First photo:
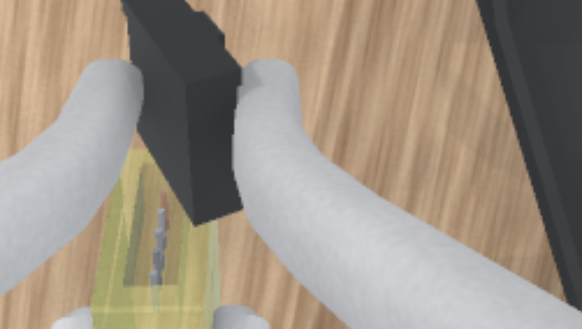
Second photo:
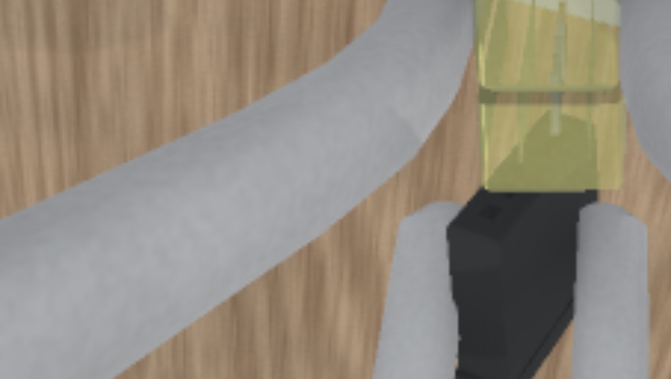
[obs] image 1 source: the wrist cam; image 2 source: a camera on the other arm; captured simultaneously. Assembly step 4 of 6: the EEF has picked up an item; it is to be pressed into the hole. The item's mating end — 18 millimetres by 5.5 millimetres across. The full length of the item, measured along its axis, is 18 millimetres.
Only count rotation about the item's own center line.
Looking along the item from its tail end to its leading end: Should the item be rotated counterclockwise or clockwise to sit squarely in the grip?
Clockwise
